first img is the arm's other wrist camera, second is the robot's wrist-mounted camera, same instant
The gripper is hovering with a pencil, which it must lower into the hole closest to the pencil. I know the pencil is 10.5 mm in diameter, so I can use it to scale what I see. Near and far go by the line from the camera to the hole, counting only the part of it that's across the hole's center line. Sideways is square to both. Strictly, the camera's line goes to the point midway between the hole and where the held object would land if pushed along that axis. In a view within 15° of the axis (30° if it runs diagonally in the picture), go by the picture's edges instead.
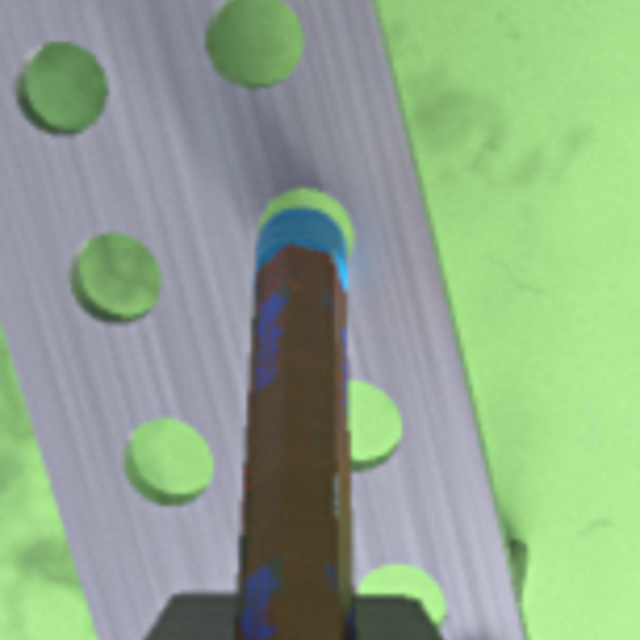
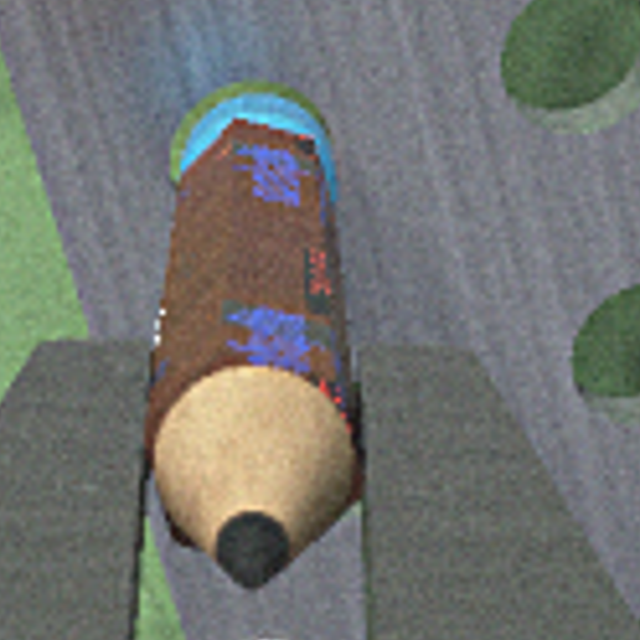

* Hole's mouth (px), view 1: [305, 236]
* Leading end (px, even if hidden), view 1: [301, 244]
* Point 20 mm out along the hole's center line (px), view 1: [273, 276]
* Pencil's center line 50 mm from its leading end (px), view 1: [297, 473]
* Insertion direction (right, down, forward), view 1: [0.18, -0.42, 0.89]
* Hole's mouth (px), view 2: [251, 158]
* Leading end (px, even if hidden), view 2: [258, 169]
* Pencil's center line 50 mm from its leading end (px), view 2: [255, 315]
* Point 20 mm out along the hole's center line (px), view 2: [302, 273]
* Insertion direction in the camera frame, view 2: [-0.16, -0.45, 0.88]
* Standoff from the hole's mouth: 3 mm
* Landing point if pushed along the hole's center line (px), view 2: [251, 154]
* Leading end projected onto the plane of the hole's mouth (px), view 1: [305, 239]

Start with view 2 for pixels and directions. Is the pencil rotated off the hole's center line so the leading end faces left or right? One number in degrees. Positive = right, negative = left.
4

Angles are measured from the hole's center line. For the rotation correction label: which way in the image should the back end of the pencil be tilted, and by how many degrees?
Right, 4°

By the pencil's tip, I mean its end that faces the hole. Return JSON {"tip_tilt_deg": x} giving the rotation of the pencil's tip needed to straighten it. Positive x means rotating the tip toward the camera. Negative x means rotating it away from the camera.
{"tip_tilt_deg": 16}
